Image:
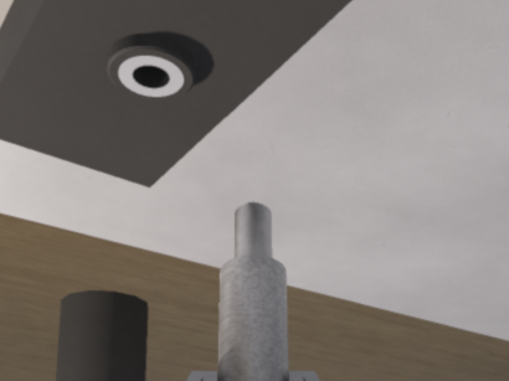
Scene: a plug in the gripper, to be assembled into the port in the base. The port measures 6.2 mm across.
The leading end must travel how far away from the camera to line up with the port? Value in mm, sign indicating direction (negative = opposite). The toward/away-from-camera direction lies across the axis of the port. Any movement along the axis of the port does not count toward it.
7.9
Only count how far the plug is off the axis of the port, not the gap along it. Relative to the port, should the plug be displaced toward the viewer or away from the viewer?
Away from the viewer
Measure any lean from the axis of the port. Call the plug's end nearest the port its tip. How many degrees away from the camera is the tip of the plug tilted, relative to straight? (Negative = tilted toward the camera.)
9°
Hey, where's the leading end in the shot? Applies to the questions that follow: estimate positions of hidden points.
(253, 209)
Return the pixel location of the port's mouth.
(151, 76)
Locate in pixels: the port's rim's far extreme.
(151, 88)
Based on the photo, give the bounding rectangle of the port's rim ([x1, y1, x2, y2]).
[132, 64, 169, 88]
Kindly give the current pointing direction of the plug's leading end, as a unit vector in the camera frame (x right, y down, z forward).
[0.00, -0.91, 0.42]
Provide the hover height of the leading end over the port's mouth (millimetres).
26.9
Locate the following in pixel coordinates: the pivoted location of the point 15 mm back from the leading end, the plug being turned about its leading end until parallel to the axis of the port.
(249, 304)
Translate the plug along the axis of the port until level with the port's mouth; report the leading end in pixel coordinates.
(259, 56)
